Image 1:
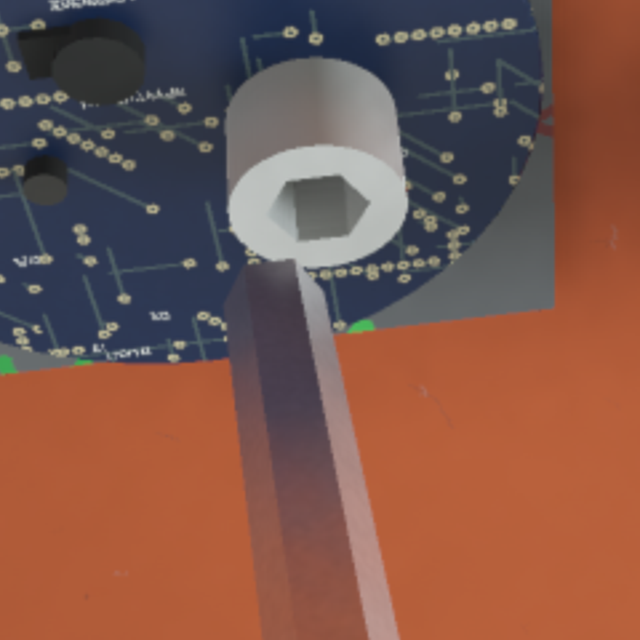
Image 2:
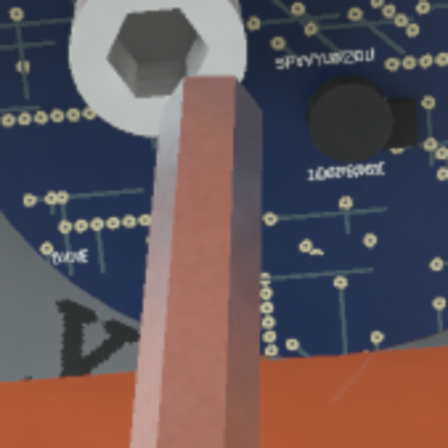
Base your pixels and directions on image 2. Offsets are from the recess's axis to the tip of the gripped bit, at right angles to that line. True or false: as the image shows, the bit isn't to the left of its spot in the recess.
True
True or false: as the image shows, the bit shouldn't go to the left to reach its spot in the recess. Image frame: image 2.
False
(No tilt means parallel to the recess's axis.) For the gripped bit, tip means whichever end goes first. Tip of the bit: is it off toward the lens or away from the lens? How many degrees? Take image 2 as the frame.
Toward the lens, 18°
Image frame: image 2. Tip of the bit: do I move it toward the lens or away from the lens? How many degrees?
Away from the lens, 18°
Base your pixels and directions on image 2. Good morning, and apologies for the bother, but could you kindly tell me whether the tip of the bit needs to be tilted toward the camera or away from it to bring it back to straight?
Away
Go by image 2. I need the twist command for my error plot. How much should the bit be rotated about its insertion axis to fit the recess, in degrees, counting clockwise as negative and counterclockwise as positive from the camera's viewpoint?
3°
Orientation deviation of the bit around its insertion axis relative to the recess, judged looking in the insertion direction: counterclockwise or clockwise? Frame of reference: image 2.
clockwise
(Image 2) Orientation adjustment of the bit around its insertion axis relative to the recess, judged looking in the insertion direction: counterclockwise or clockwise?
counterclockwise
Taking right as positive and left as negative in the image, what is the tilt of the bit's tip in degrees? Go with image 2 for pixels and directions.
5°
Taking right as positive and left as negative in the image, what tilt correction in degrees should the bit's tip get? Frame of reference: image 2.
-5°
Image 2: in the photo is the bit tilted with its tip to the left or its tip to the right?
right
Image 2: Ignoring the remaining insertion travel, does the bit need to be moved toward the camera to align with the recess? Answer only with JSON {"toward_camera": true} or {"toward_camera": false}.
{"toward_camera": true}
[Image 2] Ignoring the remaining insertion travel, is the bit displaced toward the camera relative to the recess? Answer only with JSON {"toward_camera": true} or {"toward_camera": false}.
{"toward_camera": false}
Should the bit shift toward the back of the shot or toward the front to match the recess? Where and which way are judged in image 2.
Toward the front
